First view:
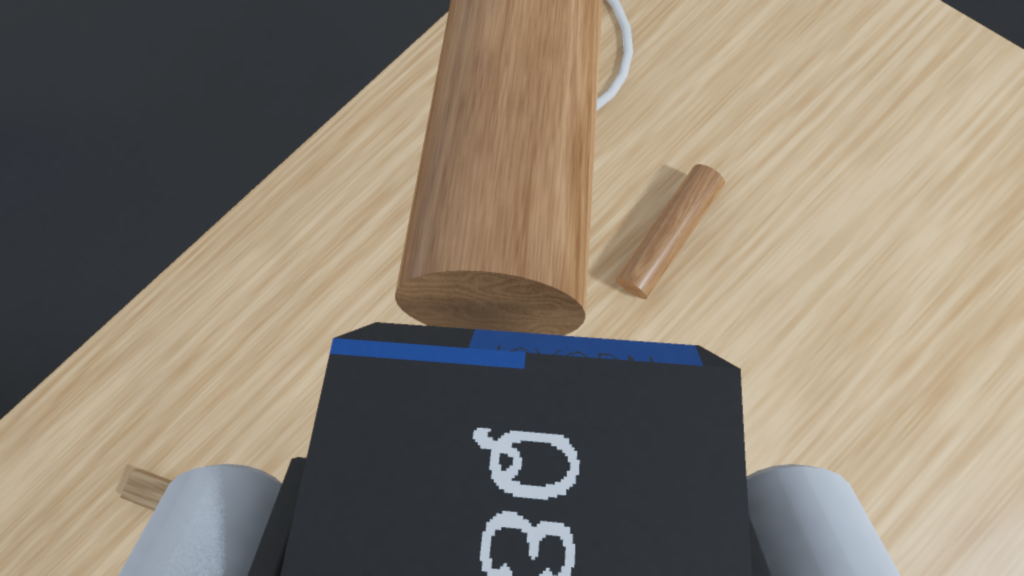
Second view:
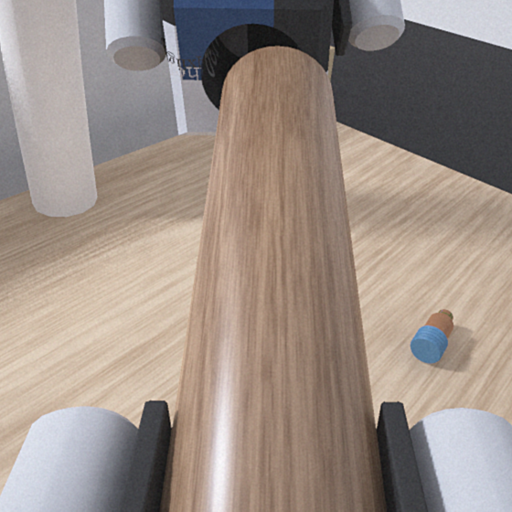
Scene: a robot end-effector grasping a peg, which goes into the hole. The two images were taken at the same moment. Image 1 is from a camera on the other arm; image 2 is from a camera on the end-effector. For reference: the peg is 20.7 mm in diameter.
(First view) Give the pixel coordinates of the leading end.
x=490, y=311
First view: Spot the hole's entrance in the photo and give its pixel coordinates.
x=525, y=373
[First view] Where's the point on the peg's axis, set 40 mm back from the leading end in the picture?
x=523, y=35
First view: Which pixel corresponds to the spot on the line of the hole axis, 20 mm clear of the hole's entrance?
x=540, y=204
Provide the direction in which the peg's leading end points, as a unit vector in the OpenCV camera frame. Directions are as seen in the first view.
[-0.10, 0.92, -0.39]
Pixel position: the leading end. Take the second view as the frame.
x=277, y=99
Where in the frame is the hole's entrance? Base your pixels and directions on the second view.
x=254, y=77
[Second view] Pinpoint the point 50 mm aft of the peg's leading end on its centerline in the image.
x=275, y=310
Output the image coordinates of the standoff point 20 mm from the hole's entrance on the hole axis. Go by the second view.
x=250, y=134
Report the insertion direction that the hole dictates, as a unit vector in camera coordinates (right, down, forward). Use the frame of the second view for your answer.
[-0.01, -0.71, 0.71]
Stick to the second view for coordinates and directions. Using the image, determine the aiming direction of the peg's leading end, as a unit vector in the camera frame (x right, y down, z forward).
[-0.01, -0.71, 0.70]
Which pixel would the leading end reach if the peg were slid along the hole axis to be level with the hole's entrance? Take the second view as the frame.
x=277, y=81
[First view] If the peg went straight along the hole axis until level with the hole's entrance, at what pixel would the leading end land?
x=482, y=372
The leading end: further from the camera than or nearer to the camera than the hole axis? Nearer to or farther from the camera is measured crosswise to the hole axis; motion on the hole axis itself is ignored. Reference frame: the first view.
Further
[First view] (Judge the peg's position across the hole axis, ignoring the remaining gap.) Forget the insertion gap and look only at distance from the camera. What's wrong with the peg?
Too far from the camera.
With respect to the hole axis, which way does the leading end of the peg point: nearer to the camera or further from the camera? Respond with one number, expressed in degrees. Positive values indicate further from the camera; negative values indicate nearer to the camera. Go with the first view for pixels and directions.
0
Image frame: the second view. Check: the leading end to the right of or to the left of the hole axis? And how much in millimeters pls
Right, 4.5 mm
